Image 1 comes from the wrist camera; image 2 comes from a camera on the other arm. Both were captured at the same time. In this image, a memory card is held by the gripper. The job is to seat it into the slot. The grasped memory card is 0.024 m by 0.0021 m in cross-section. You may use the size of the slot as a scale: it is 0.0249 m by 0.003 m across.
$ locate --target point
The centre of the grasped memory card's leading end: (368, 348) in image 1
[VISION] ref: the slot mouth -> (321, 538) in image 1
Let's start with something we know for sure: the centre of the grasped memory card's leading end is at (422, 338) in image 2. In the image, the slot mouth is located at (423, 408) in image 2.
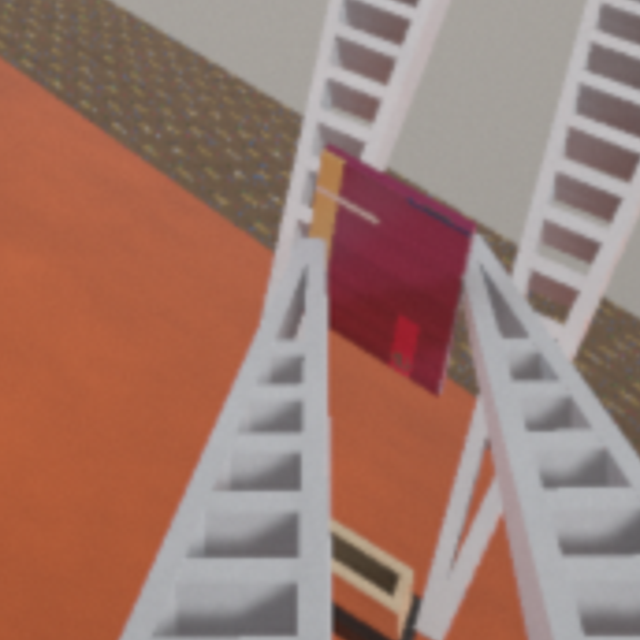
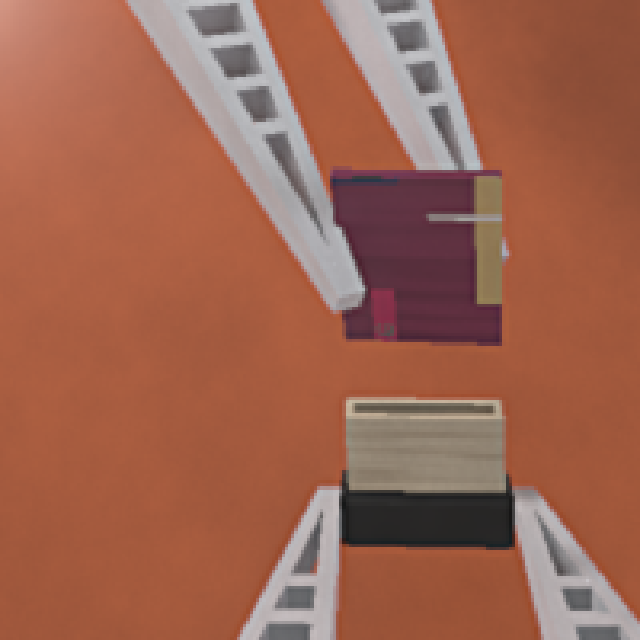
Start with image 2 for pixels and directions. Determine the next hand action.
Tilt the memory card's back end 18° away from the camera, pivoting on its leading end. Twist it 3° counterclockwise, as seen from its back end. Move the memory card 18.1 mm away from the camera. Then push it straight in.

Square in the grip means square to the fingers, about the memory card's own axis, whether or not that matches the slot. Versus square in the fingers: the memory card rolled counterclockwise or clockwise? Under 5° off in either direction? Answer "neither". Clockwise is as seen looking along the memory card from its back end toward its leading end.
Clockwise

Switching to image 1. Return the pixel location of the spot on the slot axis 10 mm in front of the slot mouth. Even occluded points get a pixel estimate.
(319, 513)

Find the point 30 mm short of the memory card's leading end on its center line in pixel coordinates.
(395, 195)

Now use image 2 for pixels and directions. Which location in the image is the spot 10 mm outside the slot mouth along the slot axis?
(421, 356)

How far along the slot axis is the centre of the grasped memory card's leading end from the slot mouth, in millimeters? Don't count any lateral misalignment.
23.8 mm

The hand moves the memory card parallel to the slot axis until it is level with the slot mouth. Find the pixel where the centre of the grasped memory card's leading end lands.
(427, 478)

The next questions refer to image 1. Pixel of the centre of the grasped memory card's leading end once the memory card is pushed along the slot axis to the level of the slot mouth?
(369, 414)
